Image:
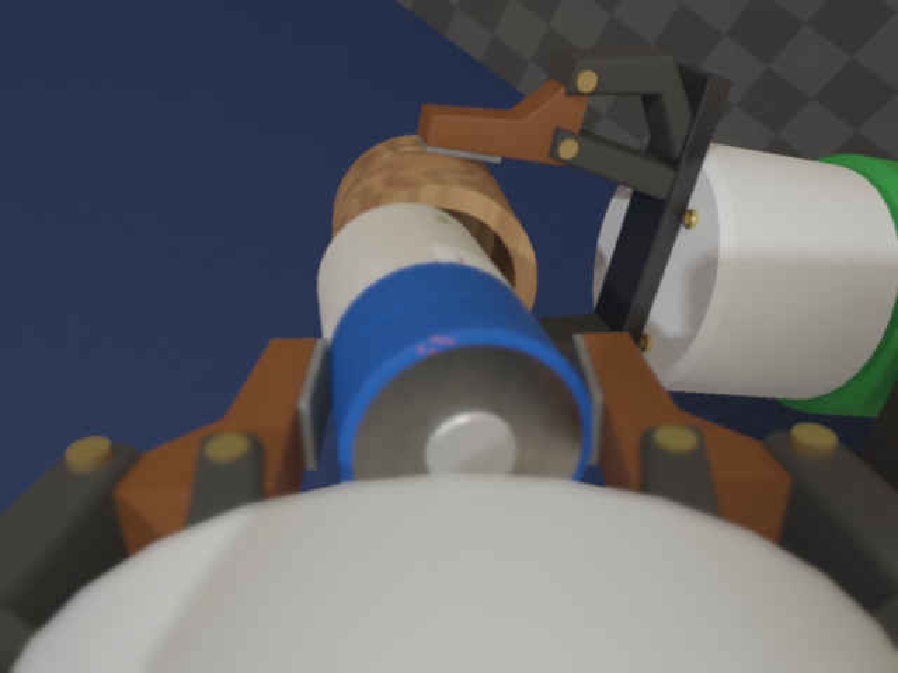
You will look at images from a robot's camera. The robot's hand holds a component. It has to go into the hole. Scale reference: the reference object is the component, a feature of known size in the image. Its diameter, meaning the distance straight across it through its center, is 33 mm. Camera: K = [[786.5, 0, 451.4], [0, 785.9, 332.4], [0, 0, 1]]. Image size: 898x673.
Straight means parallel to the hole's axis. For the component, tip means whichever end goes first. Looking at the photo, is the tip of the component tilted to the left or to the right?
To the left.
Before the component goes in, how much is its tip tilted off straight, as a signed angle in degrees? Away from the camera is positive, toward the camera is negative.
+3°
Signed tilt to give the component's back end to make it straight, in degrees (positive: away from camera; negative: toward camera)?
+3°
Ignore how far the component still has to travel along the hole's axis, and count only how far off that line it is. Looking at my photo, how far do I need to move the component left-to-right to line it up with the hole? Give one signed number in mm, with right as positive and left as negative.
+6.2 mm
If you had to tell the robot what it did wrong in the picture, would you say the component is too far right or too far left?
I'd say it's too far left.
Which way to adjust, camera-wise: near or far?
Far.
